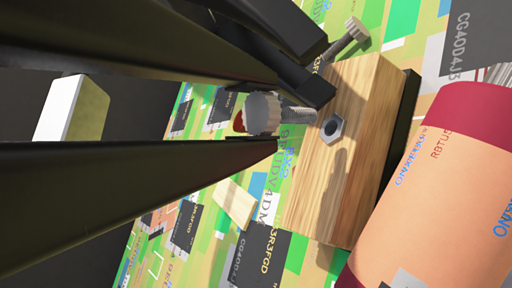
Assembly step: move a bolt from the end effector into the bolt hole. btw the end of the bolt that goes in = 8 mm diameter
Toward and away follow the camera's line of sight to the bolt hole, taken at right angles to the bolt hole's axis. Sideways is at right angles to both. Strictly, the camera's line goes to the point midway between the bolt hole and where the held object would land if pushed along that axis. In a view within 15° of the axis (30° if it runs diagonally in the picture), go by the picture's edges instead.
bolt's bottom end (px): (311, 116)
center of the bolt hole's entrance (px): (330, 128)
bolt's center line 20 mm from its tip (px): (280, 114)
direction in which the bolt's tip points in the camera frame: [0.79, -0.02, 0.62]
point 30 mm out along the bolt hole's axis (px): (288, 106)
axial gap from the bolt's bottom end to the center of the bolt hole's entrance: 20.8 mm
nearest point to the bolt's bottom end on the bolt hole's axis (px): (302, 113)
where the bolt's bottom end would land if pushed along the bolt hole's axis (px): (340, 131)

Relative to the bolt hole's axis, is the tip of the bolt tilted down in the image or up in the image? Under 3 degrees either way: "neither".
up

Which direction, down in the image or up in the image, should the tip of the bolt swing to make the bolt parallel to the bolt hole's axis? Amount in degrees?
16 degrees down

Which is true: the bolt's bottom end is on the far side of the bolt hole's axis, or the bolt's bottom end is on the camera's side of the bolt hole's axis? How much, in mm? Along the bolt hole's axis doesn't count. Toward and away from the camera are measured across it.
8.4 mm to the camera's side

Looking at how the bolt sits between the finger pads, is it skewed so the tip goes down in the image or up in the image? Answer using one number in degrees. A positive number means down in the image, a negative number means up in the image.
0

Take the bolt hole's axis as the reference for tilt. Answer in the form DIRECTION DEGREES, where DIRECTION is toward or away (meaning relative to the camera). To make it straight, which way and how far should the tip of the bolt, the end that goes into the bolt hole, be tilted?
toward 14
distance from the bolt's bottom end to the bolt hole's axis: 8.4 mm
